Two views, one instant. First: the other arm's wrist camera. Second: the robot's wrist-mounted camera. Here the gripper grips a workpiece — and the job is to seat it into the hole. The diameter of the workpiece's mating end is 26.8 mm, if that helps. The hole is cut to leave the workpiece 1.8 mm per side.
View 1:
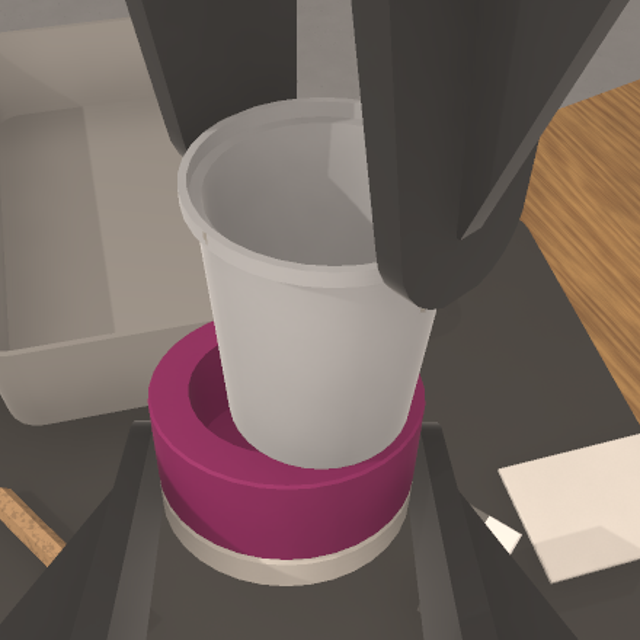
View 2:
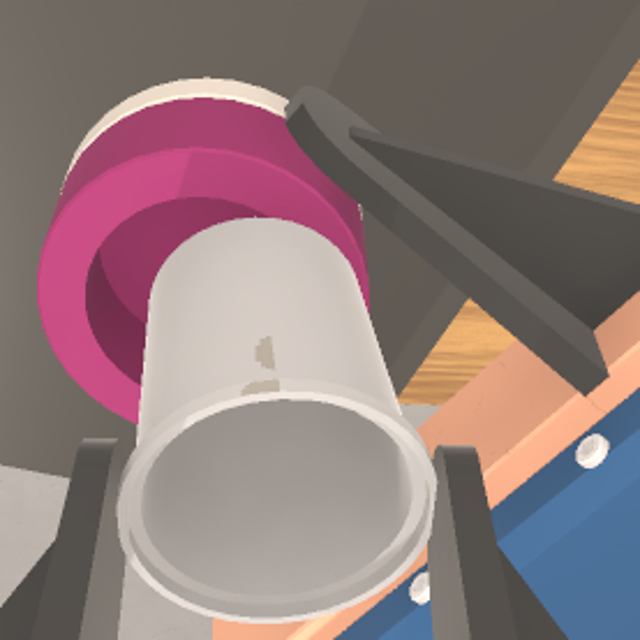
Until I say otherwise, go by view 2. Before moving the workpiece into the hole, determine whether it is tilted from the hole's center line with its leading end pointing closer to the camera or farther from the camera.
Closer

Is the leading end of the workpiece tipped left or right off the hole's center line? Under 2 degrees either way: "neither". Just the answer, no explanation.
Left

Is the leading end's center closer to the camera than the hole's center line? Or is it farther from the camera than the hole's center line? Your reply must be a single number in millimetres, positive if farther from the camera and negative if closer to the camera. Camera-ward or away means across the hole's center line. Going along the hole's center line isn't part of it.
-1

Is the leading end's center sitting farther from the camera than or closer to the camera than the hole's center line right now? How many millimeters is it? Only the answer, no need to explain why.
1 mm closer
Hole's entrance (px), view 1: (287, 385)
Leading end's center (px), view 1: (319, 396)
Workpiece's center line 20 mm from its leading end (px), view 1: (323, 294)
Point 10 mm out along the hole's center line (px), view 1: (287, 333)
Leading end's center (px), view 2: (255, 309)
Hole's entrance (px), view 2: (203, 306)
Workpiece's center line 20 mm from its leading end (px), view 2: (267, 410)
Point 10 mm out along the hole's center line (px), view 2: (199, 348)
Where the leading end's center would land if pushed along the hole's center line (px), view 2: (255, 302)
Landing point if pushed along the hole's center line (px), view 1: (318, 405)
